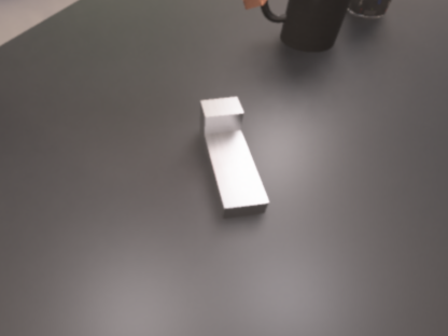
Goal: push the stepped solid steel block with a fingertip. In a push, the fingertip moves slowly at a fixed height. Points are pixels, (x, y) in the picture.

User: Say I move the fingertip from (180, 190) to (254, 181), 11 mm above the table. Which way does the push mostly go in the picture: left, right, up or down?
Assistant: right

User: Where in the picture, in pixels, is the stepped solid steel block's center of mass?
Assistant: (227, 150)

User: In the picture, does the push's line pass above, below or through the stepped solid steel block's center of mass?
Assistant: Below it

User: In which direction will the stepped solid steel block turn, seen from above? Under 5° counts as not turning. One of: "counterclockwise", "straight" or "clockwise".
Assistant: counterclockwise
